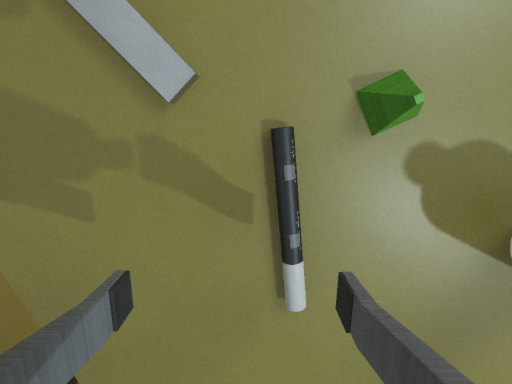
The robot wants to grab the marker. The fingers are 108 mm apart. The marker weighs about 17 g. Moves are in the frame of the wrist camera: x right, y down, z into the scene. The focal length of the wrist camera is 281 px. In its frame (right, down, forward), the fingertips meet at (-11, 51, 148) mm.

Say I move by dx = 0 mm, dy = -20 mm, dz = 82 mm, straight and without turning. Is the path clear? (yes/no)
no

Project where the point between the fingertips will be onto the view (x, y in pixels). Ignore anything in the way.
(241, 230)

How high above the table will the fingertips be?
-10 mm
